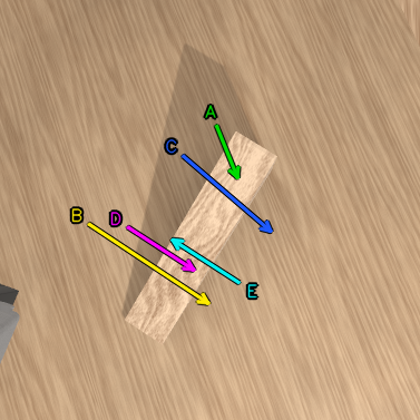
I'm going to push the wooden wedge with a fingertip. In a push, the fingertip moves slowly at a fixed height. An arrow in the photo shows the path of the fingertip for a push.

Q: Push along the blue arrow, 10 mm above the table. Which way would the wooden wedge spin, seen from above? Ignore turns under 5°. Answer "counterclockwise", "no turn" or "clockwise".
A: clockwise
